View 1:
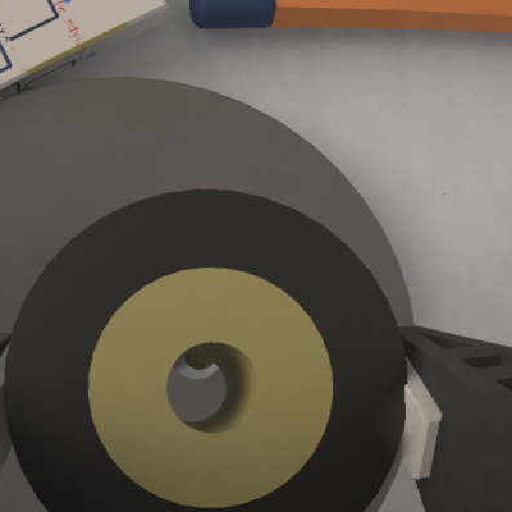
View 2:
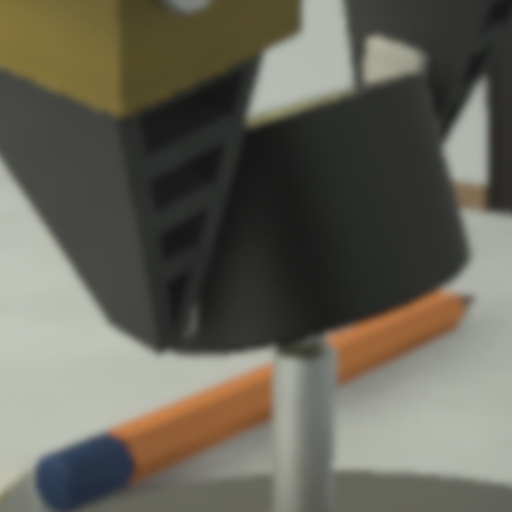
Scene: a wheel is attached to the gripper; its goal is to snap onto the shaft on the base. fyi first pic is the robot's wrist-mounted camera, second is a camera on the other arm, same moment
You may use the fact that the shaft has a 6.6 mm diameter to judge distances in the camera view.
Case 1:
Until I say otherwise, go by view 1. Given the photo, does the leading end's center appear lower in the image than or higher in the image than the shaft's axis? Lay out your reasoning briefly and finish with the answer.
Leading end at [192, 388], shaft at [200, 353]
Gap along the axis ≈ 4.7 mm
Pushed straight on, it lands at [182, 379]
Its miss has a component of 24.5 px toward the bottom of the picture
Scale that way ≈ 8.39 px/mm
Offset = 24.5 / 8.39 = 2.9 mm
Answer: Lower
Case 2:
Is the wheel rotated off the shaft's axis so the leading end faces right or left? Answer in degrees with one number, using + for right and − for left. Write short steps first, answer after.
Leading end at [192, 388]
10 mm back along its center line: [201, 388]
If it were straight, that would be at [216, 412]
The difference has a component of 13.8 px left
At about 10.51 px/mm, that's 13.8 / 10.51 = 1.3 mm
Its back end leans asin(1.3 / 10) = 7° that way, so its leading end points right
Answer: 7
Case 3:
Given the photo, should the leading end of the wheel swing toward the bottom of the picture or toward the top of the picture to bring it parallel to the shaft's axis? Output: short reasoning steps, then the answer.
Leading end at [192, 388]
10 mm back along its center line: [201, 388]
If it were straight, that would be at [216, 412]
The difference has a component of 24.2 px toward the top of the picture
At about 10.21 px/mm, that's 24.2 / 10.21 = 2.4 mm
Its back end leans asin(2.4 / 10) = 14° that way, so its leading end points toward the bottom of the picture
Answer: Up
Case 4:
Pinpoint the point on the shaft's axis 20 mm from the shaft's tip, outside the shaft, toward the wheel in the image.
[256, 394]
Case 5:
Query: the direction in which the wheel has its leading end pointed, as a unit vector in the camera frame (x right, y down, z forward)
[-0.10, 0.37, 0.92]
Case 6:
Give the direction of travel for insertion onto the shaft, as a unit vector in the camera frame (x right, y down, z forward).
[-0.24, 0.14, 0.96]
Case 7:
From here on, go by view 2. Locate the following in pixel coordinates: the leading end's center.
[314, 301]
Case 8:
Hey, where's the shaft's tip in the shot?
[305, 337]
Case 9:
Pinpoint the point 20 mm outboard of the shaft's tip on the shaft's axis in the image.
[303, 144]
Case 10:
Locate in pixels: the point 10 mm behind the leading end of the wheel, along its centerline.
[287, 205]
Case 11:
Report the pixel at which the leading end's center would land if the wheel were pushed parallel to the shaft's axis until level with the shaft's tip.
[314, 347]
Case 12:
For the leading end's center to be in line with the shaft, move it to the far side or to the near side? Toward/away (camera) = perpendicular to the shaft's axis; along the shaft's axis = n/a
Far side
